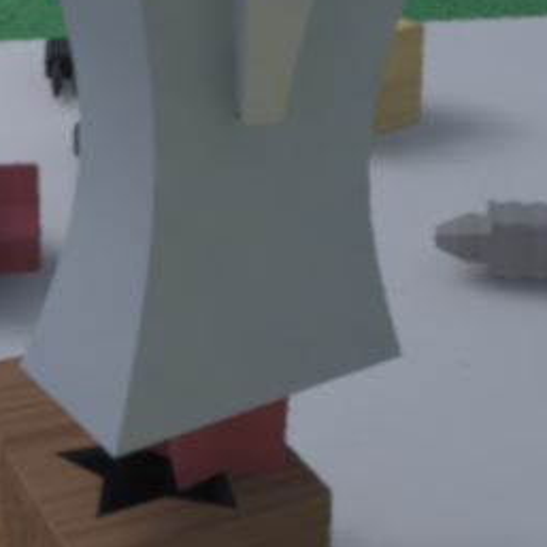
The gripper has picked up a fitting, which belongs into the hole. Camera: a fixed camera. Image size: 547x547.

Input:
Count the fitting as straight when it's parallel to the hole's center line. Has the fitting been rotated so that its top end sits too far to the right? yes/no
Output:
yes

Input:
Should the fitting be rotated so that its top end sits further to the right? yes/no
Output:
no

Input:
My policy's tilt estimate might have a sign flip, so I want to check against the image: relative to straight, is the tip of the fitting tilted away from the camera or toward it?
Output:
The tip is tilted away from the camera.

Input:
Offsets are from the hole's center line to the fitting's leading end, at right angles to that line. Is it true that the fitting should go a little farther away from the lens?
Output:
No

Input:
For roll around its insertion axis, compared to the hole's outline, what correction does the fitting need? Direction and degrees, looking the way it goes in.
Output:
Clockwise 10.6°

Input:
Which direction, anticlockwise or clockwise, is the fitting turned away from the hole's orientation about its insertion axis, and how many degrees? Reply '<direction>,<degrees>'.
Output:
anticlockwise,10.6

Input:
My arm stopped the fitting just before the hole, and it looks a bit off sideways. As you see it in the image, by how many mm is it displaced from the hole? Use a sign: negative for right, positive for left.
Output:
-6.7 mm

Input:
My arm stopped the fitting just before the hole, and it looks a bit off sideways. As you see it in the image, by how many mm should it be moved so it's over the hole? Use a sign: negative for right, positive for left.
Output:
+6.7 mm

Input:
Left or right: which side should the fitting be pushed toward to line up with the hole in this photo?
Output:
left
